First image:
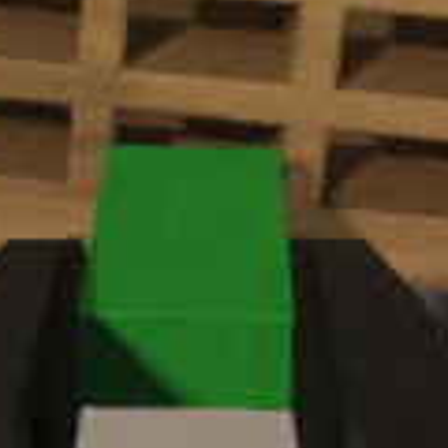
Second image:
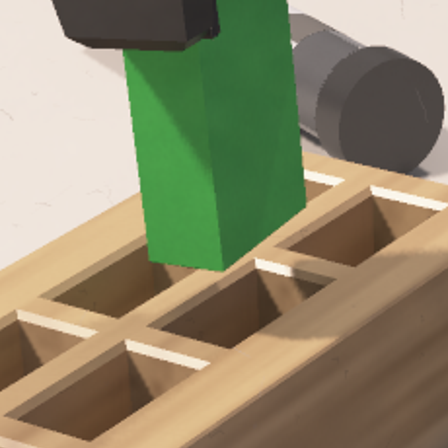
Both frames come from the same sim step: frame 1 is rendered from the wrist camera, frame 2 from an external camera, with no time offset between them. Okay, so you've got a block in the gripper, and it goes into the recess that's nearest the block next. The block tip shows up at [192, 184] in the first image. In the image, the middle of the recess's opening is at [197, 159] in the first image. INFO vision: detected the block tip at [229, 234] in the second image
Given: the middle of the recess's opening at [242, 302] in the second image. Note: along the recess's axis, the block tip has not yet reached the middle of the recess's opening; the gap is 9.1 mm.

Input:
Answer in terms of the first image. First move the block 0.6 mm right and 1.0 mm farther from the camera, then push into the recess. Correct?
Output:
No. Swing the block's tail end 3.1° farther from the camera, pivoting on its tip. Turn it 5.6° clockwise, as seen from its tail end. Then make that move, and push it straight in.
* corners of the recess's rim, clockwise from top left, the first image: [117, 113], [285, 129], [275, 204], [111, 189]
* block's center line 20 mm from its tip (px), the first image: [189, 257]
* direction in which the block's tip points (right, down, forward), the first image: [0.02, -0.29, 0.96]
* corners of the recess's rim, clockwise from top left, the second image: [155, 325], [256, 261], [327, 279], [228, 345]
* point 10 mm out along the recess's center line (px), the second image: [238, 227]
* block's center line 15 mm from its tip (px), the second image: [216, 118]
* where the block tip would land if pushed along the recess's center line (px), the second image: [233, 302]
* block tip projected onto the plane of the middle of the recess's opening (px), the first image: [193, 152]
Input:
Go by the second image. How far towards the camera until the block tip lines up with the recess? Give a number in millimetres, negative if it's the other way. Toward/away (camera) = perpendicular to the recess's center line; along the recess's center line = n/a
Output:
0.0
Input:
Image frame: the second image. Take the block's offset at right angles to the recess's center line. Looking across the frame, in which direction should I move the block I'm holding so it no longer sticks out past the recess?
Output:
To the right.
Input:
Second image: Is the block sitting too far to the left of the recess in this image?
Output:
Yes
